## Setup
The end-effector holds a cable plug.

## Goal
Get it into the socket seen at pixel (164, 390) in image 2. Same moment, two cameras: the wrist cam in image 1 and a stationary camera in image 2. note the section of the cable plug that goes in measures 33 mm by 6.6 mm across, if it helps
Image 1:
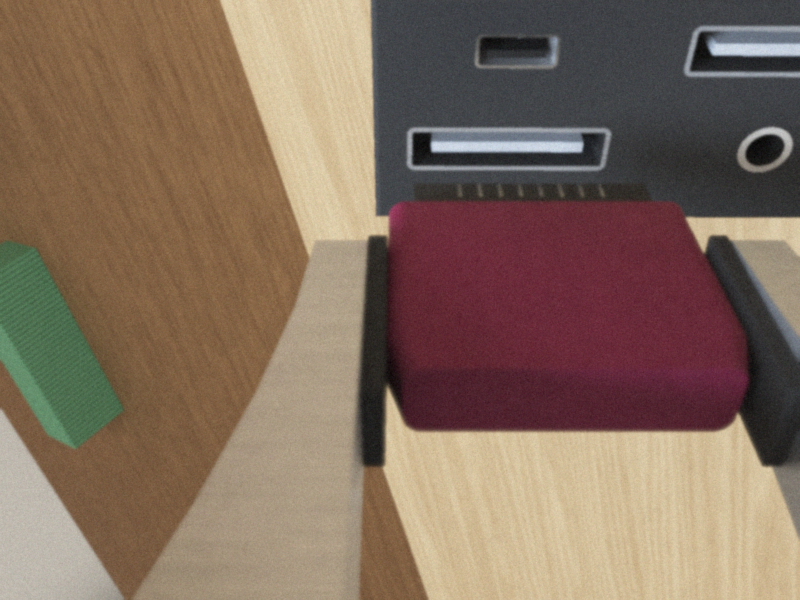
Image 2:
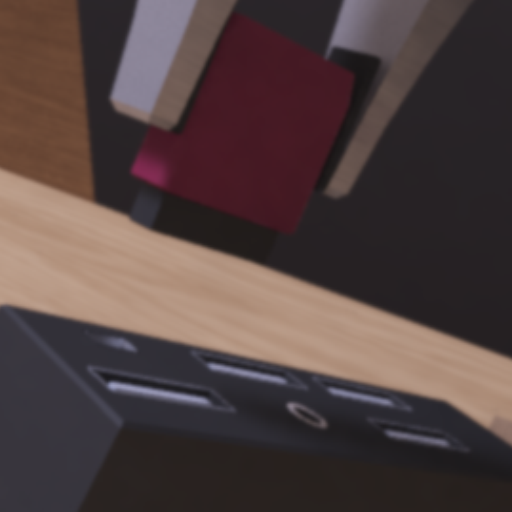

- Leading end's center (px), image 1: x=526, y=202
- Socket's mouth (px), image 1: x=507, y=149
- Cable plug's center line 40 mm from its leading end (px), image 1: x=570, y=393
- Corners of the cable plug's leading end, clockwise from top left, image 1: x=412, y=182, x=644, y=182, x=636, y=221, x=412, y=221
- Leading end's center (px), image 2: x=198, y=244
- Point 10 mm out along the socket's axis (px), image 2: x=187, y=344
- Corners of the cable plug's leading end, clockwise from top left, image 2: x=127, y=219, x=242, y=255, x=264, y=267, x=149, y=230
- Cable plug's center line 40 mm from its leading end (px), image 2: x=281, y=47
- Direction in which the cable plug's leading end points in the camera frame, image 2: [-0.37, 0.92, 0.12]
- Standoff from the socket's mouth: 0.0273 m
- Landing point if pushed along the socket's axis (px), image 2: x=136, y=365
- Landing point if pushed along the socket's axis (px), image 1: x=509, y=104
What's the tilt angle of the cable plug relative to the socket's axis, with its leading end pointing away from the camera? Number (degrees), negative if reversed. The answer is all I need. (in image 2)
-4
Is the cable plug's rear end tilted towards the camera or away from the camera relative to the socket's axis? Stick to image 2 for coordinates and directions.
Away
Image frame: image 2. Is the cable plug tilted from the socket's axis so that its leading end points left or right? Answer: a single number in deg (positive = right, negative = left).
4
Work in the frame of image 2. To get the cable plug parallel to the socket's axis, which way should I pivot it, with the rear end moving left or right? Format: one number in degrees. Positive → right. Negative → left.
4
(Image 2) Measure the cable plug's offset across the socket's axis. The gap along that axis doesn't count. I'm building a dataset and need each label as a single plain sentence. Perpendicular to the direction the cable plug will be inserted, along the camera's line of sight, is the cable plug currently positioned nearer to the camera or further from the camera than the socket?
It is positioned further from the camera.
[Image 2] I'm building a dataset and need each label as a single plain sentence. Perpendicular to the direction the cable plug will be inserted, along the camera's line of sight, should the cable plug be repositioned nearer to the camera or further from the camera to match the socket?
It should be repositioned nearer to the camera.
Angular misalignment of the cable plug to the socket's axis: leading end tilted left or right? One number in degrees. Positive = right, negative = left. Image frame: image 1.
-2
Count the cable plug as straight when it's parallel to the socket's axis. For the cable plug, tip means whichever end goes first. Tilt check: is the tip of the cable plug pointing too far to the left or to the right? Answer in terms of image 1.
left
